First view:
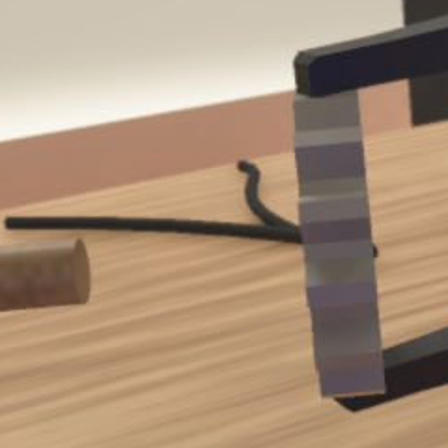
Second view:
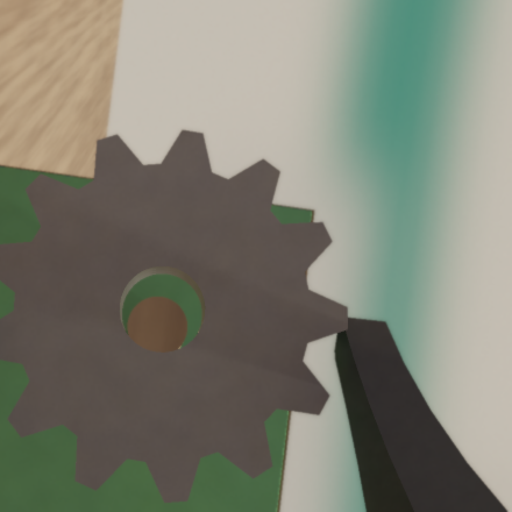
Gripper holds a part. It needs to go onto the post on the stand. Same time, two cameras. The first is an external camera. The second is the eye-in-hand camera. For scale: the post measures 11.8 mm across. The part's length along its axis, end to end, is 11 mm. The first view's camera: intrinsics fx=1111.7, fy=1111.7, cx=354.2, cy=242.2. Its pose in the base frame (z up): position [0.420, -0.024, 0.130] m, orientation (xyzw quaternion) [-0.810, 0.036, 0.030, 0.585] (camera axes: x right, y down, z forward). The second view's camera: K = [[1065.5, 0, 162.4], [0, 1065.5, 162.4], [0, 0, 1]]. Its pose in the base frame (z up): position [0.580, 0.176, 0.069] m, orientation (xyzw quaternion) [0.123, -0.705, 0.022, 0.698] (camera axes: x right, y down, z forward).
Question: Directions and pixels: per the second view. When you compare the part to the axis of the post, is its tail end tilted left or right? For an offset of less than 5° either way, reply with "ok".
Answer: ok
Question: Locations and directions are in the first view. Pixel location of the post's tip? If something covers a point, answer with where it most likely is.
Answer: [82, 271]
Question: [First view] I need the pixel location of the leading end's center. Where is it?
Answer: [309, 246]
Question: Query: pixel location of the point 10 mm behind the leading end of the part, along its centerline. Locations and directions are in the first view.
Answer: [365, 240]
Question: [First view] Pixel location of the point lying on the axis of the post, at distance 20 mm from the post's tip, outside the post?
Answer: [193, 260]
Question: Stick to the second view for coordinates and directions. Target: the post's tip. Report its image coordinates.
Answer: [157, 326]
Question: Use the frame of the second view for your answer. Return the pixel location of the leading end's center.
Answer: [162, 313]
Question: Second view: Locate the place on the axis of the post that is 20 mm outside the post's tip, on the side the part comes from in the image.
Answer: [157, 320]
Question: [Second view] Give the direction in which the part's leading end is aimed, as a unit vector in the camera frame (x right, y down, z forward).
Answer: [0.00, 0.20, 0.98]
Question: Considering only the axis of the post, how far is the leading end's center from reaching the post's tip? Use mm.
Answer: 41.0 mm
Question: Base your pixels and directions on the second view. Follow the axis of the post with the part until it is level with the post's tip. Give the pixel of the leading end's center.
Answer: [161, 327]
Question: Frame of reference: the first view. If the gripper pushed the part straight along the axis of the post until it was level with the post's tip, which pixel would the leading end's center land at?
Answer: [81, 267]
